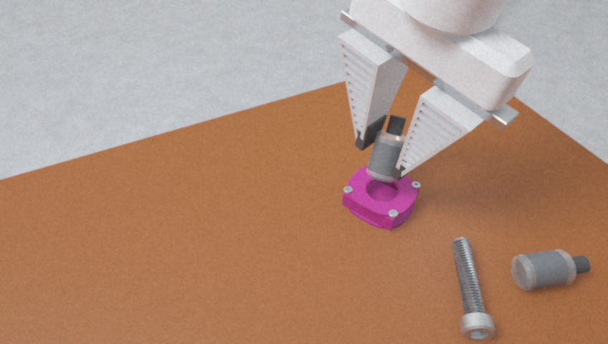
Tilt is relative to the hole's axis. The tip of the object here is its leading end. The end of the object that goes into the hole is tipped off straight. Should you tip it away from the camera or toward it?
away

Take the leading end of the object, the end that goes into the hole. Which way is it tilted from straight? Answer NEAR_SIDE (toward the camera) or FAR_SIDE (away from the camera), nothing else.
NEAR_SIDE

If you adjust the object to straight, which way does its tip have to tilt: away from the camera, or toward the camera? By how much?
Away from the camera, 32 degrees

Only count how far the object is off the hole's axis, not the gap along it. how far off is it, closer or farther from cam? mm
closer, 3.3 mm

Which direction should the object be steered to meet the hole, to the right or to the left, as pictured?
It should be steered to the right.

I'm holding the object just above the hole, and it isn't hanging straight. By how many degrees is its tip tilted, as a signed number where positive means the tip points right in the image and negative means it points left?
-7°

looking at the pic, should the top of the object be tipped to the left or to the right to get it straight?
left
